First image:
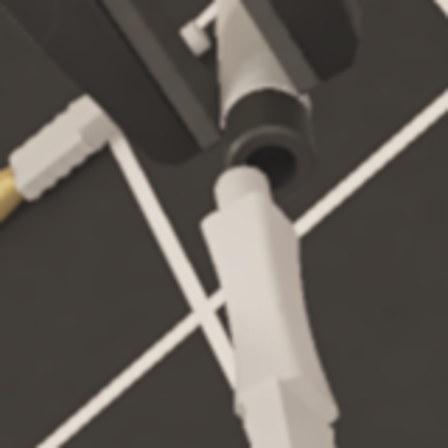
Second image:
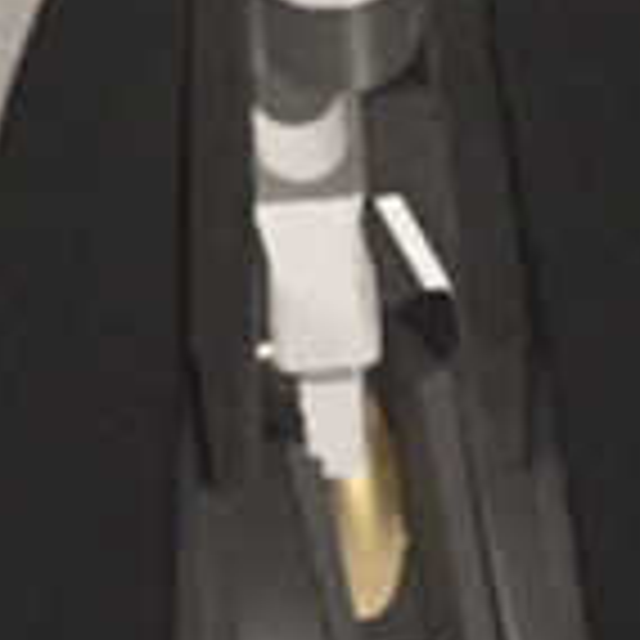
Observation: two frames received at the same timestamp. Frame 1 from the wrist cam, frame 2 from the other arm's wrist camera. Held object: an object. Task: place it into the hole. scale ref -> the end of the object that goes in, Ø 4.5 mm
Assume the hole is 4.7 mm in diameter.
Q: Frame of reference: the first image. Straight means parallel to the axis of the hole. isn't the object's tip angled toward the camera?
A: yes
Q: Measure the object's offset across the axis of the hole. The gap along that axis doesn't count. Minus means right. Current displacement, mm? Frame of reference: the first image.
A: 2.7 mm
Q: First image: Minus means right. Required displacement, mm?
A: -2.7 mm
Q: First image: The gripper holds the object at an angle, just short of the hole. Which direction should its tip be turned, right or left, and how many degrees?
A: Right, 5.3 degrees
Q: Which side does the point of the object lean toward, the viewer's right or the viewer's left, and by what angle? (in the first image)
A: The viewer's left, 5.3°
